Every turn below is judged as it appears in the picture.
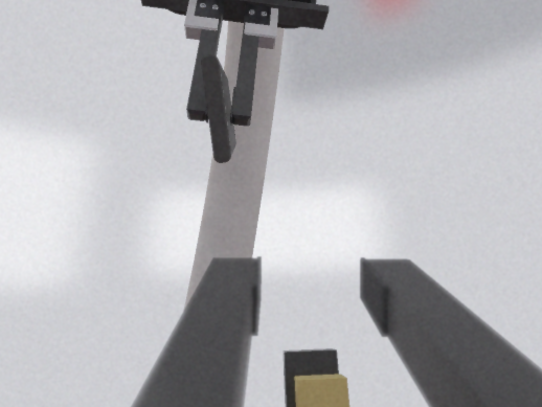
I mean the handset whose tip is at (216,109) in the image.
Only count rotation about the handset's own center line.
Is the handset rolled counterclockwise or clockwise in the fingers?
Counterclockwise

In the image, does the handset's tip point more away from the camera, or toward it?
Toward

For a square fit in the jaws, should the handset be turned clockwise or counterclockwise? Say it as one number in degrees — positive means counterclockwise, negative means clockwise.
-13
